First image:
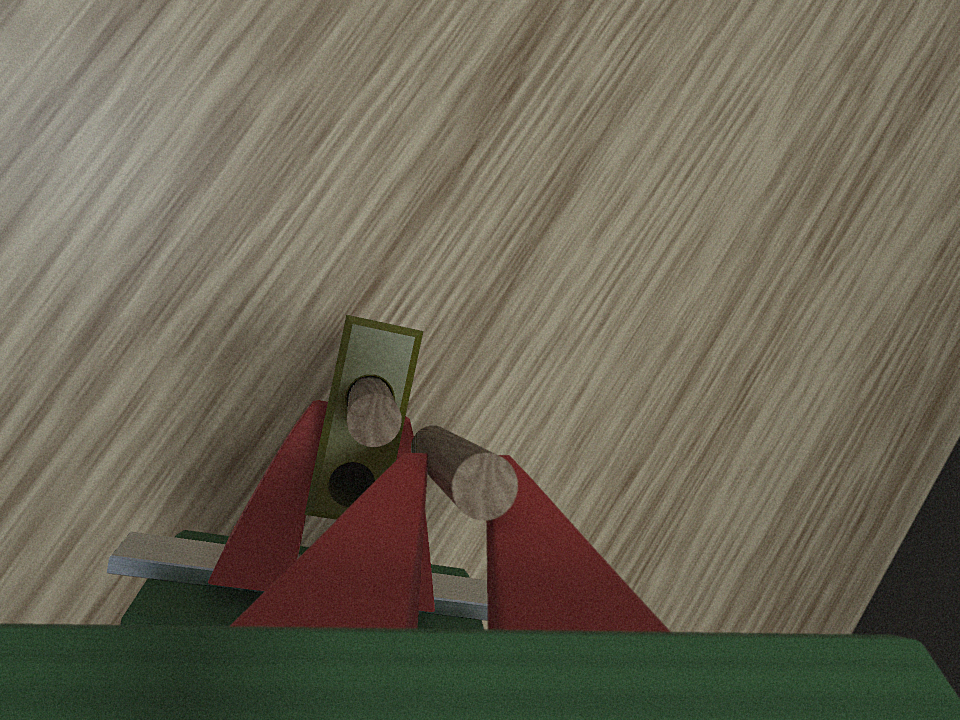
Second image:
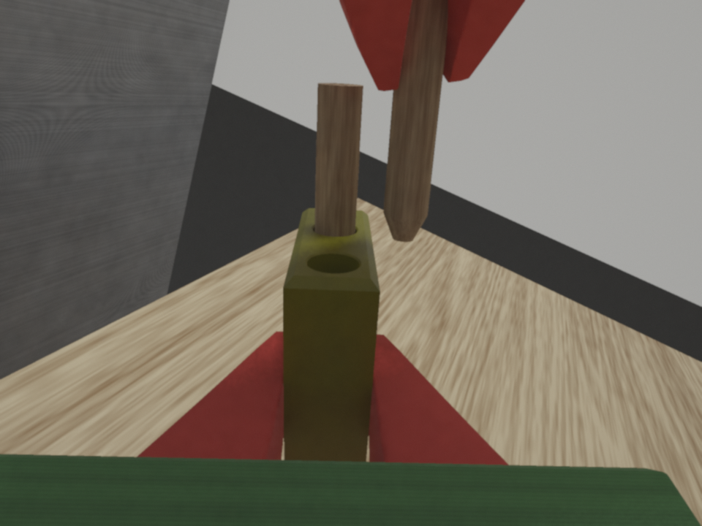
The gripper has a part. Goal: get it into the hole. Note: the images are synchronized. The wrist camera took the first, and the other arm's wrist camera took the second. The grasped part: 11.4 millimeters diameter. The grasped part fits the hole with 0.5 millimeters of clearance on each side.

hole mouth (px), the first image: [351, 485]
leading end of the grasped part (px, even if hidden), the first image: [429, 444]
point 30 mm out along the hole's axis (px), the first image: [351, 518]
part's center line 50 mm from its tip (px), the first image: [463, 470]
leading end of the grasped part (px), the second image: [402, 239]
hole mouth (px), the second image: [333, 261]
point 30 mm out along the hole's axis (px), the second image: [338, 131]
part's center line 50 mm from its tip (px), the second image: [422, 30]
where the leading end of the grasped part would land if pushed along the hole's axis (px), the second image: [402, 242]
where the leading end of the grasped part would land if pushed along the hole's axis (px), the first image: [428, 443]
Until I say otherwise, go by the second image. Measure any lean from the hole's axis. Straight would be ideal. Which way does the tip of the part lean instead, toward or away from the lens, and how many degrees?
Toward the lens, 5°
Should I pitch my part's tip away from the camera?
Yes.
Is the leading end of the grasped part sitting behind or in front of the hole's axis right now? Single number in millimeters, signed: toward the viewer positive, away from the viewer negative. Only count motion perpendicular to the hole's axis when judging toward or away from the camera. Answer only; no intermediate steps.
-16
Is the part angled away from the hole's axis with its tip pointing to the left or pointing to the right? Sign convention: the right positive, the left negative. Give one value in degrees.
0
